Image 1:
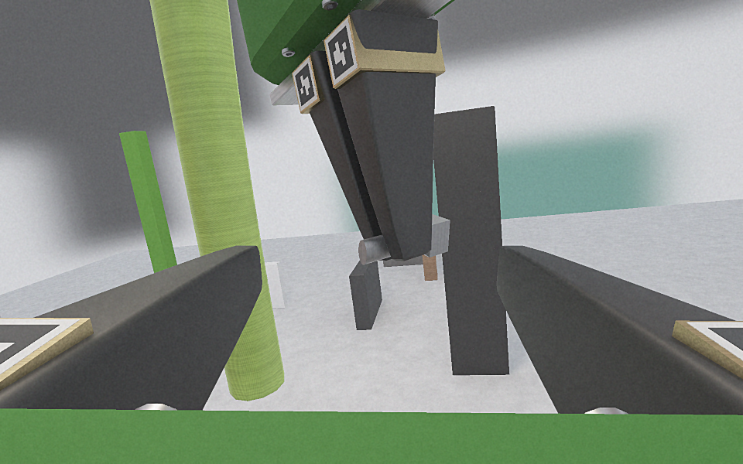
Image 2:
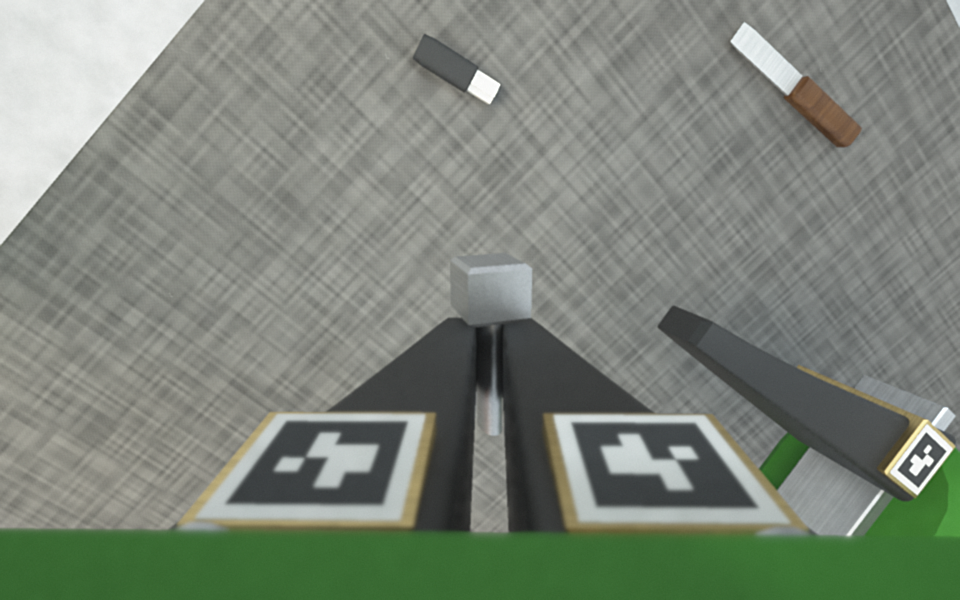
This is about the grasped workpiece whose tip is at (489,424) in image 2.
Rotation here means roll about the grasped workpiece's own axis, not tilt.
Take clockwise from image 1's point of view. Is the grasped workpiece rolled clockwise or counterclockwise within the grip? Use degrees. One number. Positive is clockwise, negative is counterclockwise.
19

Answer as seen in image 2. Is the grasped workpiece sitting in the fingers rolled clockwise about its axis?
No
